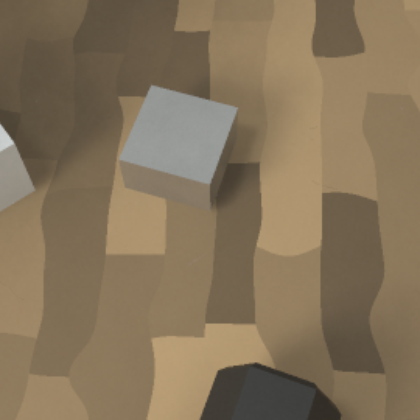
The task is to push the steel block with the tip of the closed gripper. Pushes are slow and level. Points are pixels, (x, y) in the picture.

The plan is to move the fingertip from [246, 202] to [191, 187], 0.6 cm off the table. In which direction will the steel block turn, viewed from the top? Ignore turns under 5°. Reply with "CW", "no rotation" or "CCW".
CW
